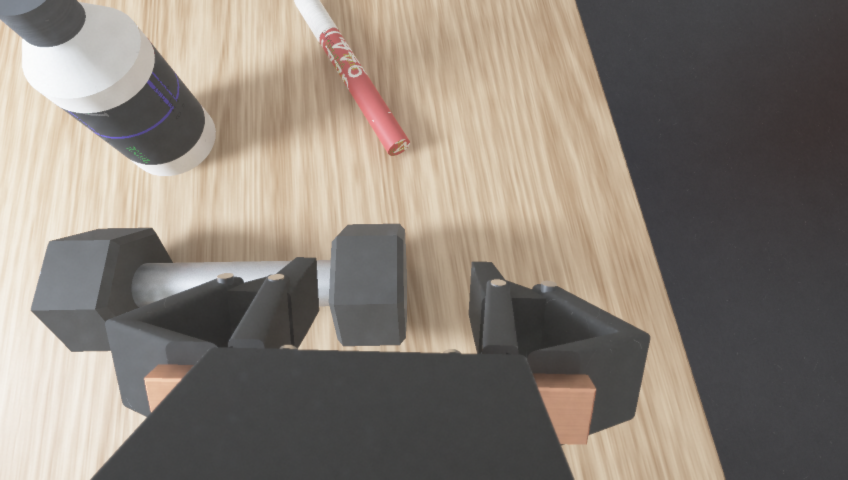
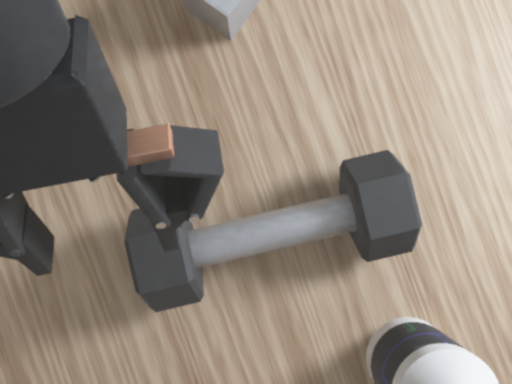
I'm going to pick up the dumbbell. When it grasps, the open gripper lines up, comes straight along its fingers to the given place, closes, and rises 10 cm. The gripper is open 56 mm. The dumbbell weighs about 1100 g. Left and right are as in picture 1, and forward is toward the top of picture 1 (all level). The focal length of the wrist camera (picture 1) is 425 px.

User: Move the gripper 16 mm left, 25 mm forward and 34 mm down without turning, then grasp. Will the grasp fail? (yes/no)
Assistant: yes

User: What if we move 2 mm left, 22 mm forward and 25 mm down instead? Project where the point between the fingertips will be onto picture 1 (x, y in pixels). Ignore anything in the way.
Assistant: (394, 249)

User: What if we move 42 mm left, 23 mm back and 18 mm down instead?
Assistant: (287, 355)

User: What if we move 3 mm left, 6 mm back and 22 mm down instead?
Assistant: (388, 311)

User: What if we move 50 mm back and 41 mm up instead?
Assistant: (379, 458)

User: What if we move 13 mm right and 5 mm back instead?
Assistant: (428, 300)

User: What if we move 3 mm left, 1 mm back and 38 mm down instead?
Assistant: (392, 307)

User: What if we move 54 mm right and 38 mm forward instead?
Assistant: (533, 192)

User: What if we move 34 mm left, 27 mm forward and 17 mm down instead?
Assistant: (318, 231)
